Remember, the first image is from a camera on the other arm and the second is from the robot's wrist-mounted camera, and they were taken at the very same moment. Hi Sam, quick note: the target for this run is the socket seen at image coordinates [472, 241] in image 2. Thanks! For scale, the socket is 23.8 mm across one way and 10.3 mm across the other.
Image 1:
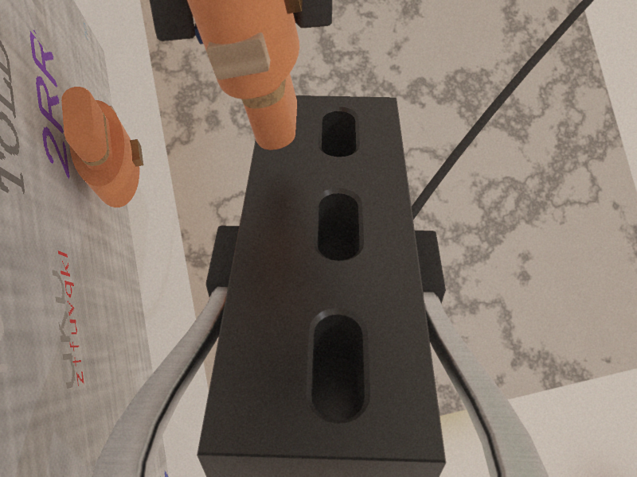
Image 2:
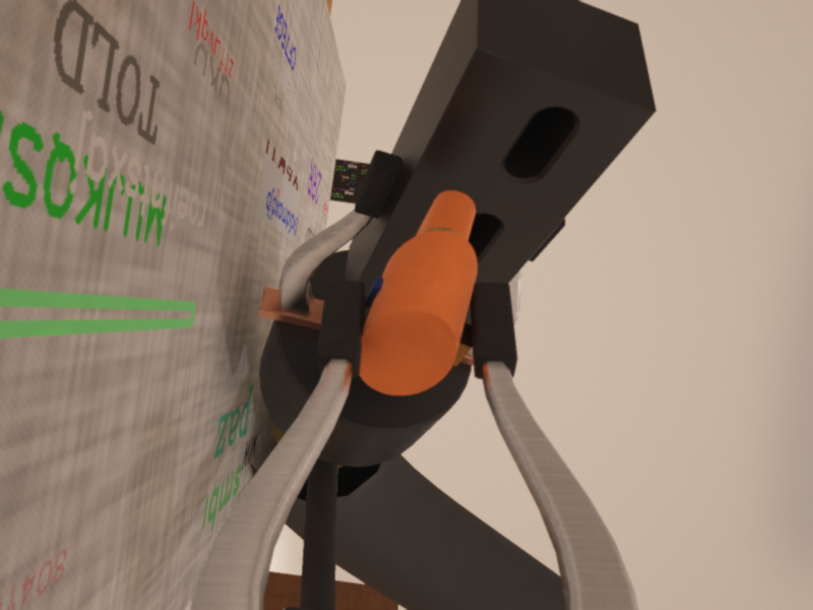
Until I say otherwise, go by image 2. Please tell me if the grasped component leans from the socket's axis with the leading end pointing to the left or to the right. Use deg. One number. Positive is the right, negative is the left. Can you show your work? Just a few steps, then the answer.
Leading end at (445, 222)
30 mm back along its center line: (415, 319)
If it were straight, that would be at (440, 326)
The difference has a component of 25.1 px to the left
At about 4.57 px/mm, that's 25.1 / 4.57 = 5.5 mm
Its back end leans asin(5.5 / 30) = 11° that way, so its leading end points to the right
Answer: 11

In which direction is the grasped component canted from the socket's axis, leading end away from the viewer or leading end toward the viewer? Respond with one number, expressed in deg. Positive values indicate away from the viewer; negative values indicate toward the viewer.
4

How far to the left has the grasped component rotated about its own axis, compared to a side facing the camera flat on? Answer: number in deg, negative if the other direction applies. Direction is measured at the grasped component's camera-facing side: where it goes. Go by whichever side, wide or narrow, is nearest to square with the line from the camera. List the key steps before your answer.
Across its leading end, its midline runs from (427, 214) to (463, 229)
Square to the camera, that would run from (426, 216) to (464, 227)
So it's rolled about 9° to the right
Answer: -9

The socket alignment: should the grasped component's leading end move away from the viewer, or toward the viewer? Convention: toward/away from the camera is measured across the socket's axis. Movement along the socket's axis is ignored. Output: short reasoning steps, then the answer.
Image 2: leading end at (445, 222), socket at (472, 241)
Image 1: leading end at (278, 122), socket at (338, 222)
Let g be the gap along the axis, d the offset away from image 2's camera, and s the offset to the right in image 2
s ≈ -7.2 mm
In image 2 it looks -4.7 mm out along the axis: 0.78 g + 0.63 d + 0.02 s = -4.7
In image 1 it looks 25.0 mm out along the axis: 0.7 g - 0.65 d + 0.29 s = 25.0
Solving: g = 14.9 mm, d = -25.7 mm
Answer: Away

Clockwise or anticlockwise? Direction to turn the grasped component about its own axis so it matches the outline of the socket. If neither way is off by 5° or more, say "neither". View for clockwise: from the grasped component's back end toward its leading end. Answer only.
neither

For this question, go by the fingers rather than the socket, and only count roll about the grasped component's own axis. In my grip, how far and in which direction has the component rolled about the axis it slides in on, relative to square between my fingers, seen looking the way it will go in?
19° clockwise

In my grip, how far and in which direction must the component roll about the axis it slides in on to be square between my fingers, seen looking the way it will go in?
19° counterclockwise
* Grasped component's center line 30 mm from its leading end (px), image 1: (244, 8)
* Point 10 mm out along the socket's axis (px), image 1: (340, 192)
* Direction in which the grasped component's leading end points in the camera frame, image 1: [0.19, 0.67, 0.72]
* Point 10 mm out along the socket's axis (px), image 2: (471, 269)
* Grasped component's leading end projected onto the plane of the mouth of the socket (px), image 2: (447, 178)
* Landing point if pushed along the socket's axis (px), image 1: (280, 167)

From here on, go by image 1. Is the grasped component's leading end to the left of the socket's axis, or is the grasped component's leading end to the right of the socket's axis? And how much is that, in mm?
Left, 15.1 mm
